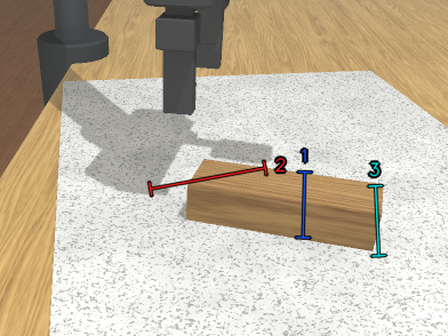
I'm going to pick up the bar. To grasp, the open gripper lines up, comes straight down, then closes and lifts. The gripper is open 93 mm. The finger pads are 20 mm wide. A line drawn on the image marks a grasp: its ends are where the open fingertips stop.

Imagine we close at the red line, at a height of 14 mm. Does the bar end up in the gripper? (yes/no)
no
